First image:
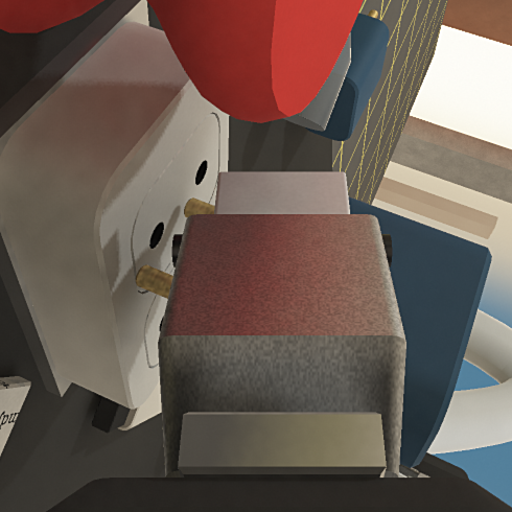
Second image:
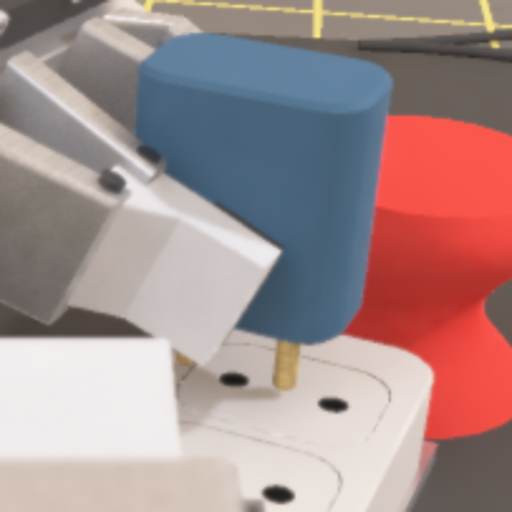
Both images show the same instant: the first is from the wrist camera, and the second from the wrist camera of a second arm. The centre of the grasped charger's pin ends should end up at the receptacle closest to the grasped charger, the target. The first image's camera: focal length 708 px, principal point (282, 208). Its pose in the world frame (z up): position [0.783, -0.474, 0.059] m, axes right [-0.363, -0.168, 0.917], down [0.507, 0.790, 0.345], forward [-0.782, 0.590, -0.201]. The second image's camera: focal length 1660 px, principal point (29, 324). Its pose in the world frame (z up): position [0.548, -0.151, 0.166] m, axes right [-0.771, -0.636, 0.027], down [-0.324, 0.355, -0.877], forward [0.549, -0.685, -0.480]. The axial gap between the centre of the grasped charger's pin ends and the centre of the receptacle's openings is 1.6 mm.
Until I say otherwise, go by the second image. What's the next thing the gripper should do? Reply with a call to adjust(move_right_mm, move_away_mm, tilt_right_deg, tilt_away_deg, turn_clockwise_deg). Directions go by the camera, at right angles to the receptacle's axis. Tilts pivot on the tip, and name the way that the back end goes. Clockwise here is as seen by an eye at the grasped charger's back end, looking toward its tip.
adjust(9.1, -2.1, 0, 0, -1)
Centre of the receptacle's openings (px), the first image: (180, 202)
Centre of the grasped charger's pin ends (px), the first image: (164, 239)
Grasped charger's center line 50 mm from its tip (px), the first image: (405, 335)
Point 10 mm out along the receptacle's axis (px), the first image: (223, 219)
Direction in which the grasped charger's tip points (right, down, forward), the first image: [-0.92, -0.35, 0.20]
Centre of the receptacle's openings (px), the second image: (283, 392)
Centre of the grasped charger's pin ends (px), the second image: (234, 373)
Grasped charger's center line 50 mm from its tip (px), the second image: (260, 120)
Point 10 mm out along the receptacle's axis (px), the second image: (288, 344)
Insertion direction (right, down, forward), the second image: [-0.03, 0.88, 0.48]
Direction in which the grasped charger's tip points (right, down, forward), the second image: [-0.03, 0.88, 0.48]
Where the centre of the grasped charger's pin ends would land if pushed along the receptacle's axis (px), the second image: (234, 381)
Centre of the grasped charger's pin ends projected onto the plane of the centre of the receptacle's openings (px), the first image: (157, 236)

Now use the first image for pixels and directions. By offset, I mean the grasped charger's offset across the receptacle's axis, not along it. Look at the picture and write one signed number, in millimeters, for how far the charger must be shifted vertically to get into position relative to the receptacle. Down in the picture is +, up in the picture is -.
-8 mm

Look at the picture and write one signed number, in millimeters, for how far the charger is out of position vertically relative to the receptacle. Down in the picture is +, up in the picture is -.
+8 mm
